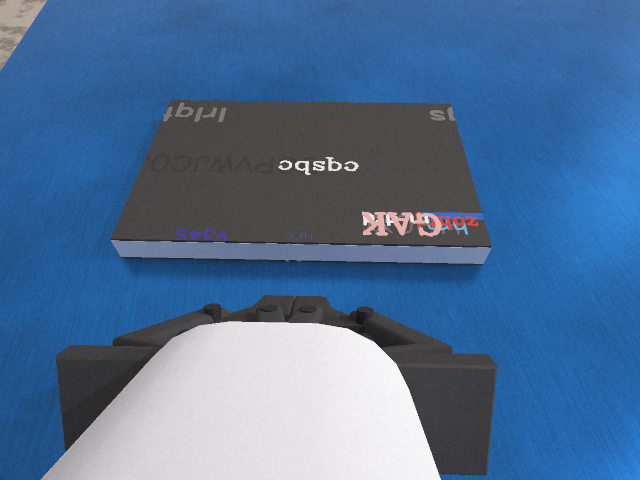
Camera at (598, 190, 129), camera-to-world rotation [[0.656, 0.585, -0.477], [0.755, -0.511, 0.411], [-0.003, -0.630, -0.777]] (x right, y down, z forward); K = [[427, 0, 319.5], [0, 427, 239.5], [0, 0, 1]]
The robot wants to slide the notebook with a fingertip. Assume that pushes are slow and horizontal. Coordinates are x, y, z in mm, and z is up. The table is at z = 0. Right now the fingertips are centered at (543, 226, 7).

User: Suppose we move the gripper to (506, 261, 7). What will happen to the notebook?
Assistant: It slides along with almost no turn.

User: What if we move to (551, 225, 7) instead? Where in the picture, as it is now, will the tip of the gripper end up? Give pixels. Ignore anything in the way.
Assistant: (307, 339)

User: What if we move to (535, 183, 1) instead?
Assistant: (166, 397)

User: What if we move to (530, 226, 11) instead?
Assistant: (267, 287)

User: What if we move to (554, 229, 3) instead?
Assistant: (323, 345)
